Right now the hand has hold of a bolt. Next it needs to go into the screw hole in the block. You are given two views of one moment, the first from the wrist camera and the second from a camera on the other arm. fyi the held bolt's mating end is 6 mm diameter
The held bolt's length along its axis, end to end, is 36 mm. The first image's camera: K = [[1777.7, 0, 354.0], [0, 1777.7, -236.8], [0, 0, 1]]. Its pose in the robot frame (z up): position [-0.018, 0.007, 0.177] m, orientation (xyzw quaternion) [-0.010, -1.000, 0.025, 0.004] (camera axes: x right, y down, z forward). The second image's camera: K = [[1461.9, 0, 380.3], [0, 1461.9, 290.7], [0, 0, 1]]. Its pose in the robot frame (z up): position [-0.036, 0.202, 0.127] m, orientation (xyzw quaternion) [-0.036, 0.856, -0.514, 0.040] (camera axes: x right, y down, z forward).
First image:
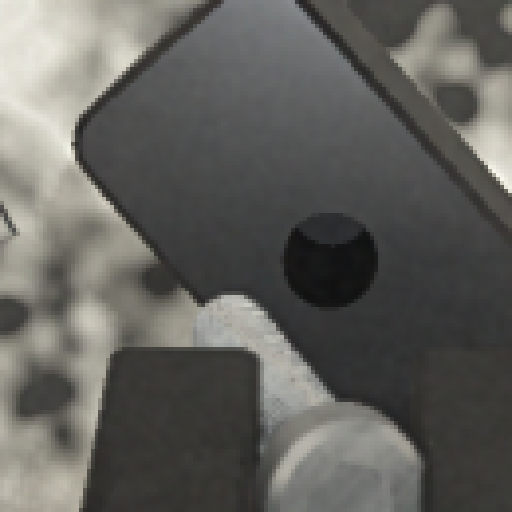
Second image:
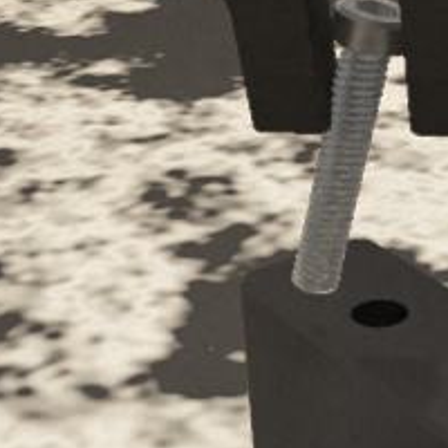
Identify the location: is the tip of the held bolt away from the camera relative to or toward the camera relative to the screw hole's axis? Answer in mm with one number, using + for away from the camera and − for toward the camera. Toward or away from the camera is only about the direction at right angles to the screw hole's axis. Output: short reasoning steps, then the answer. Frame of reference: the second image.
The second image: tip at (314, 283), screw hole at (379, 313)
The first image: tip at (228, 333), screw hole at (330, 260)
Let g be the gap along the axis, d the offset away from the second image's camera, and s the offset to the right in the second image
s ≈ -8.1 mm
In the second image it looks 4.0 mm out along the axis: 0.88 g + 0.48 d + 0.01 s = 4.0
In the first image it looks 5.4 mm out along the axis: 0.22 g - 0.96 d - 0.19 s = 5.4
Solving: g = 6.1 mm, d = -2.6 mm
So: -2.6
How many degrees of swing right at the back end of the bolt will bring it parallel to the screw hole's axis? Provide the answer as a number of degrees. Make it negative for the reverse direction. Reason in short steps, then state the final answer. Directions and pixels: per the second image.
Tip at (314, 283)
30 mm back along its center line: (364, 60)
If it were straight, that would be at (300, 52)
The difference has a component of 63.4 px right
At about 8.72 px/mm, that's 63.4 / 8.72 = 7.3 mm
Its back end leans asin(7.3 / 30) = 14° that way, so its tip points left
So: -14
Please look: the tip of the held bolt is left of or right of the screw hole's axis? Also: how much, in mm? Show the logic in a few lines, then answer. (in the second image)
Tip at (314, 283), screw hole at (379, 313)
Gap along the axis ≈ 6.2 mm
Pushed straight in, it lands at (316, 326)
Its miss has a component of 63.4 px left
Scale that way ≈ 7.85 px/mm
Offset = 63.4 / 7.85 = 8.1 mm
So: 8.1 mm left
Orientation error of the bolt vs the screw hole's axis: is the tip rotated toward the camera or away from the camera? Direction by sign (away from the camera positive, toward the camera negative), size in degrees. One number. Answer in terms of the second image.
+3
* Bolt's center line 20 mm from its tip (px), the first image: (286, 416)
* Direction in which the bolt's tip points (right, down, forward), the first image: [-0.25, 0.05, 0.97]
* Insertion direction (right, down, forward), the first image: [-0.01, 0.05, 1.00]
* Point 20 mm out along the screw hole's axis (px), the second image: (374, 169)
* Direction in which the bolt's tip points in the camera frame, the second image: [-0.21, 0.85, 0.49]
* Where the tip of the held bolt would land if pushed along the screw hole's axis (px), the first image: (233, 312)
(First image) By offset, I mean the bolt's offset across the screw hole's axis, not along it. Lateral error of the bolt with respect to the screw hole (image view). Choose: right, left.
Left
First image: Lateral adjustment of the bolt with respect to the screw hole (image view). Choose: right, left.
Right
